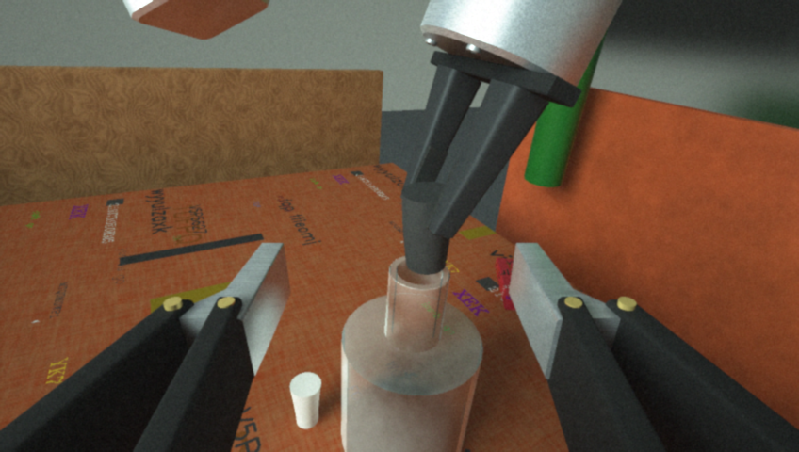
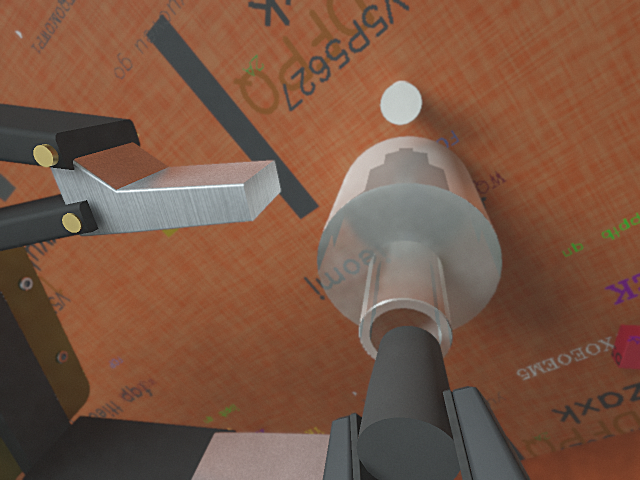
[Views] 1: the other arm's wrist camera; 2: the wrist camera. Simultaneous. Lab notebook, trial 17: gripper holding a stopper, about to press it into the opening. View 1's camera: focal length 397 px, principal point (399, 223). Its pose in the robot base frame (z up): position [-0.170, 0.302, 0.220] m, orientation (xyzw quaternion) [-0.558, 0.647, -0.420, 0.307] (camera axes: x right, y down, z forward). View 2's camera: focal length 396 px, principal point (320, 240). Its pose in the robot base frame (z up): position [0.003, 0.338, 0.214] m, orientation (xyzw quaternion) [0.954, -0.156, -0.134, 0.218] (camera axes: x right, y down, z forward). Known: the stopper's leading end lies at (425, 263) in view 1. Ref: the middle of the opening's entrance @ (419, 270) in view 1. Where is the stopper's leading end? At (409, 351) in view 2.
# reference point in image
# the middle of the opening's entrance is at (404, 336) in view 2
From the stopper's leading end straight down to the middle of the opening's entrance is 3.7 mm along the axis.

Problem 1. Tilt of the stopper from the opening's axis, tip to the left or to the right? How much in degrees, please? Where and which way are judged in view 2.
1 degree right
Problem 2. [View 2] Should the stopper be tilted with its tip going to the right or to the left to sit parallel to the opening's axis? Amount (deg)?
1 degree left
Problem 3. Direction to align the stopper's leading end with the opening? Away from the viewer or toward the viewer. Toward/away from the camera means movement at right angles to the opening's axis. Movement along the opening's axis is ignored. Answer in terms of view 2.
Toward
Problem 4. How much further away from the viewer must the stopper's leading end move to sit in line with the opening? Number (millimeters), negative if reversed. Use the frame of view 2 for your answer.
-2.4
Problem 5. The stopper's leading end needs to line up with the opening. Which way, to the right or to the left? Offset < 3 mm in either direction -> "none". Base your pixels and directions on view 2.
none
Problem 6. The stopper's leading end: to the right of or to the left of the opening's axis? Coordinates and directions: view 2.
Right
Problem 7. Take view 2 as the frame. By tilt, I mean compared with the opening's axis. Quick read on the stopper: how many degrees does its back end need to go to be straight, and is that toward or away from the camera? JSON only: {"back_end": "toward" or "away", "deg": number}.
{"back_end": "away", "deg": 4}
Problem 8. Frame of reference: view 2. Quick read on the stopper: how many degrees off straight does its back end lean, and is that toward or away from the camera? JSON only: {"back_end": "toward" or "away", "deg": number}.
{"back_end": "toward", "deg": 4}
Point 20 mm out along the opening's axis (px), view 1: (423, 234)
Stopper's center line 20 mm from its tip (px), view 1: (427, 225)
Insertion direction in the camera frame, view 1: [-0.07, 0.89, 0.46]
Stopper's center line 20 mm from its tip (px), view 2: (408, 400)
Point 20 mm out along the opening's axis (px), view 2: (404, 386)
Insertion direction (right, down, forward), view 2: [0.19, -0.46, 0.87]
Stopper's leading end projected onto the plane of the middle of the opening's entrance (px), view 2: (409, 342)
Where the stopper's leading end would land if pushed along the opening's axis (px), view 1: (424, 269)
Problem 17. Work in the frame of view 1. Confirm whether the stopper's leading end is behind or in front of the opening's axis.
Behind
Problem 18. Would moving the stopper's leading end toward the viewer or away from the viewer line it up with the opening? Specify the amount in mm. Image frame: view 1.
1.6 mm toward
